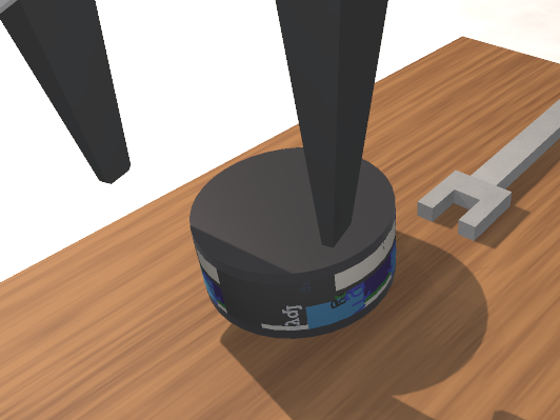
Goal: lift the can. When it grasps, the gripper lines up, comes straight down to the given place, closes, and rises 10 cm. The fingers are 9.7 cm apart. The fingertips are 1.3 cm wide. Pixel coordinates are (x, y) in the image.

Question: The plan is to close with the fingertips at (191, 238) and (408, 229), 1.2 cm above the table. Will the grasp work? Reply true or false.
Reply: true
